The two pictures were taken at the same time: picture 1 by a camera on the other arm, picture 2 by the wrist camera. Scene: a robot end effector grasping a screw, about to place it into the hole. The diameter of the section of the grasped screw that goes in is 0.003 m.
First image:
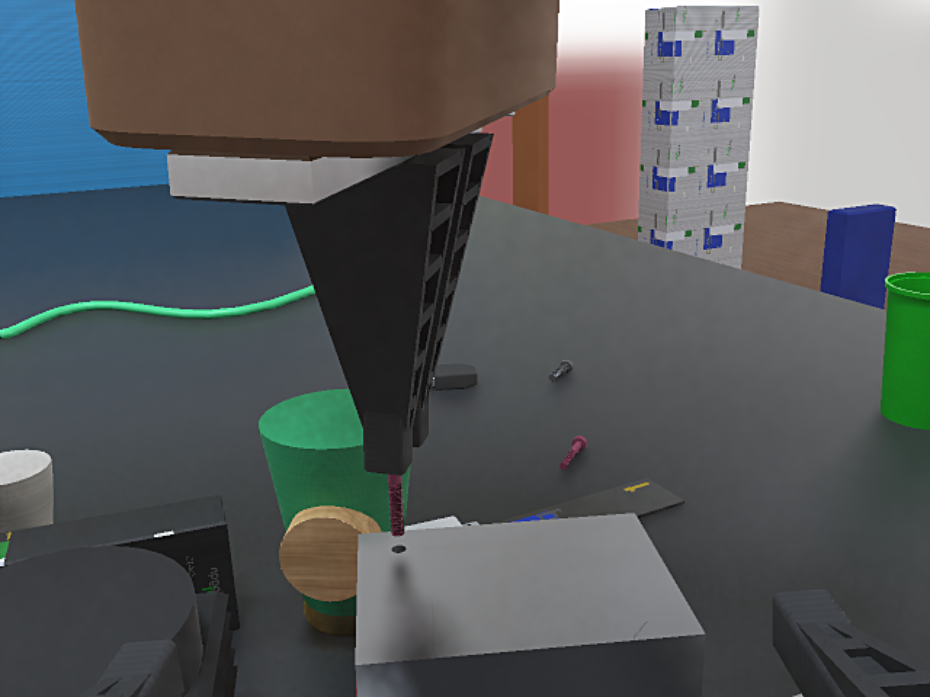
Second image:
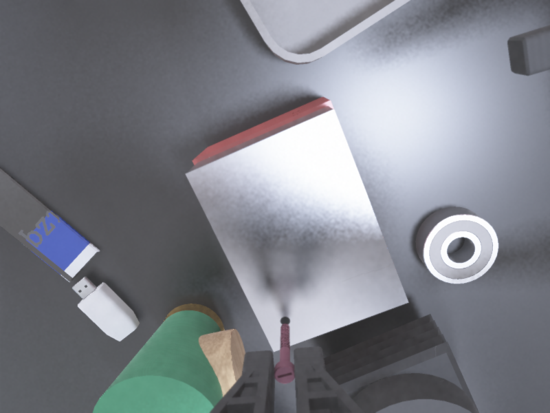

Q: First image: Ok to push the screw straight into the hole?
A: Yes. It's lined up and straight, so push it straight in.
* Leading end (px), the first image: [397, 533]
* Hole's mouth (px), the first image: [398, 549]
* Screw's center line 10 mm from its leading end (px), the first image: [395, 492]
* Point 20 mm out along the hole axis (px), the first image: [394, 467]
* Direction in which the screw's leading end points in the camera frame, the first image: [0.03, 0.95, 0.31]
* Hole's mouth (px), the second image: [285, 321]
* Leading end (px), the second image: [285, 327]
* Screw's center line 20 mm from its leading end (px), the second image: [284, 366]
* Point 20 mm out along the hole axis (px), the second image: [285, 357]
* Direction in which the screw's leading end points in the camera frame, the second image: [0.02, -0.29, 0.96]
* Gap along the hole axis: 3.9 mm
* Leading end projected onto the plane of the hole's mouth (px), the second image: [285, 321]
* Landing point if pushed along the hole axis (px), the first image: [398, 549]
